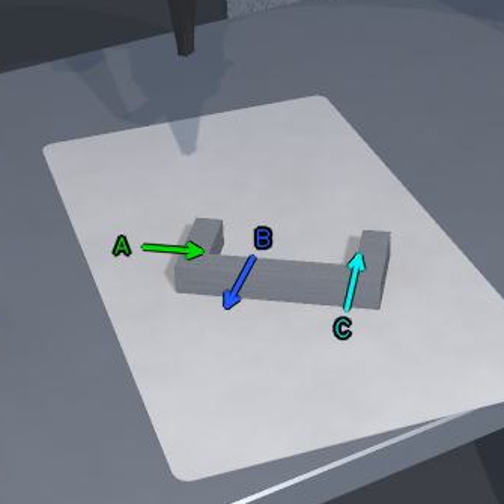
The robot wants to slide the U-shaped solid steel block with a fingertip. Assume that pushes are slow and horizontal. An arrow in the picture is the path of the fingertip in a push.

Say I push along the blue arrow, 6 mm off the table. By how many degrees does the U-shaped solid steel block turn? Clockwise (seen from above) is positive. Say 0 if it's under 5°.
-27

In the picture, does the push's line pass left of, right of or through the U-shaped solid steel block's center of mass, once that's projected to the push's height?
Left of it

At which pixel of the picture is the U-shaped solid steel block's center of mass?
[281, 269]

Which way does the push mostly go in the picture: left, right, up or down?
down
